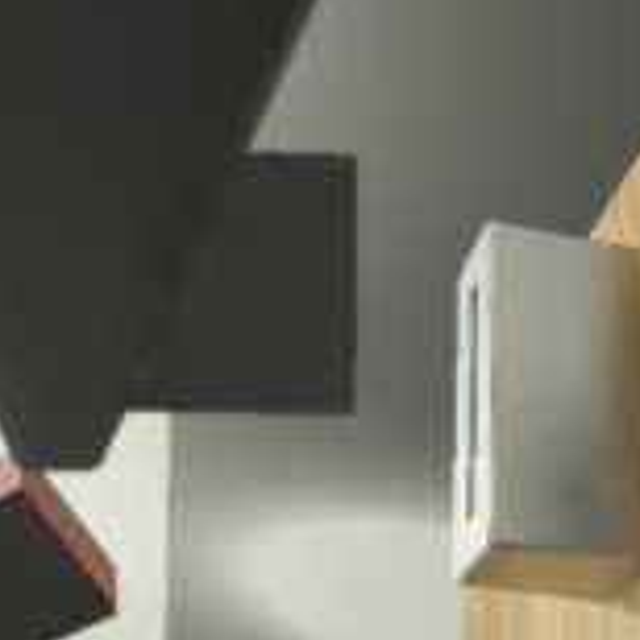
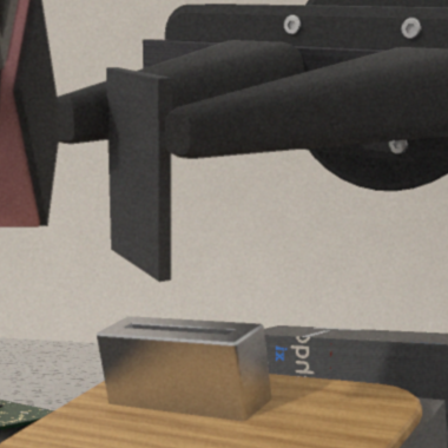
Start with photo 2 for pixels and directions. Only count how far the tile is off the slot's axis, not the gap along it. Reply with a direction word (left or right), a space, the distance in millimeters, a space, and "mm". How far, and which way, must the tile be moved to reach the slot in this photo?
right 5.4 mm
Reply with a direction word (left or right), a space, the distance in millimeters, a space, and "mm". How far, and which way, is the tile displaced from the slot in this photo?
left 5.4 mm
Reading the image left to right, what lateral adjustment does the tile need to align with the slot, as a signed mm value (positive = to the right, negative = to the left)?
+5.4 mm
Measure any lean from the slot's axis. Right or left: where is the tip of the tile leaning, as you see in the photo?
left
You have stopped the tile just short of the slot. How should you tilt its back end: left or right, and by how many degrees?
Left, 8°
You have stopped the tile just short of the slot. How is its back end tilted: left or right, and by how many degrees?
Right, 8°
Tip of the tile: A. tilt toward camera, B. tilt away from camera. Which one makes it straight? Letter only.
A
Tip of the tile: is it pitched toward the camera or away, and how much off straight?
Away, 4°
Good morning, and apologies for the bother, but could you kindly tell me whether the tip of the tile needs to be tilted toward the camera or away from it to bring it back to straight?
Toward
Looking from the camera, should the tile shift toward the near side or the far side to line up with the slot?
Near side
